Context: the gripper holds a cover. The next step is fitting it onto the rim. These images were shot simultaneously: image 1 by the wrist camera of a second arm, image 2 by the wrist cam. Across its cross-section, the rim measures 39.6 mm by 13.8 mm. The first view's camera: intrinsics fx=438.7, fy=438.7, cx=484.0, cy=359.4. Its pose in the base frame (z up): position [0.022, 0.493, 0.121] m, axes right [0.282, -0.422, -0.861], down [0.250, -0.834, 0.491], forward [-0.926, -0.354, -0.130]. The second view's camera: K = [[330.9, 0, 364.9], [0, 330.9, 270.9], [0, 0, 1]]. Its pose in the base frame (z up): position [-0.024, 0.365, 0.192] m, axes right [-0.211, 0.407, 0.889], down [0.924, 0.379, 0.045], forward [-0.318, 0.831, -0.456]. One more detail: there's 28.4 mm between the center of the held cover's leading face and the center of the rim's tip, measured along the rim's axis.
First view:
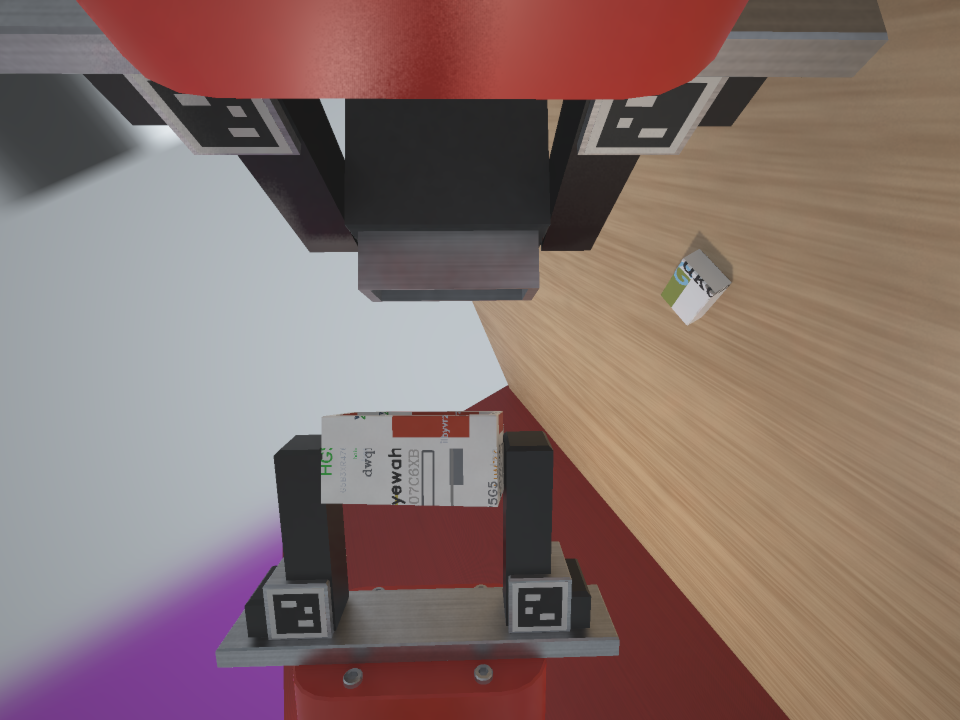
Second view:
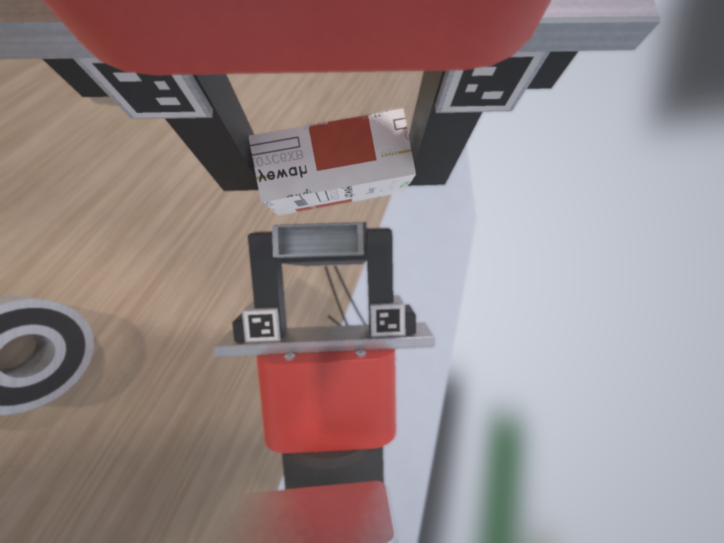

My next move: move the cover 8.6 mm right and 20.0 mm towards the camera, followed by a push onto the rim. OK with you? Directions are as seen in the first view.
Not yet. Twist the cover 9° clockwise, as seen from its rear end. Then make that move, and guide it straight on.

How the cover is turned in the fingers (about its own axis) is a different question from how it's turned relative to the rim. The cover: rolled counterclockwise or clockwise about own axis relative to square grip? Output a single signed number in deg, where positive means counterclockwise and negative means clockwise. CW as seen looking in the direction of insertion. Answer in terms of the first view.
9
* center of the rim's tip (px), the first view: (450, 295)
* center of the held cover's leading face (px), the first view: (417, 413)
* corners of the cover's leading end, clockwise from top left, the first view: (321, 416), (353, 411), (503, 410), (496, 415)
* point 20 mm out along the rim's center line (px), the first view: (451, 380)
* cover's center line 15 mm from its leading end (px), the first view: (417, 469)
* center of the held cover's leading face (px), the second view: (336, 176)
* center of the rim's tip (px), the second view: (318, 239)
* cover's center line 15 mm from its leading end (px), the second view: (334, 163)
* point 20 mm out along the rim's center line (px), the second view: (312, 234)
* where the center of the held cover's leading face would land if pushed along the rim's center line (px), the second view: (340, 195)
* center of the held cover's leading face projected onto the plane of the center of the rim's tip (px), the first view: (416, 310)
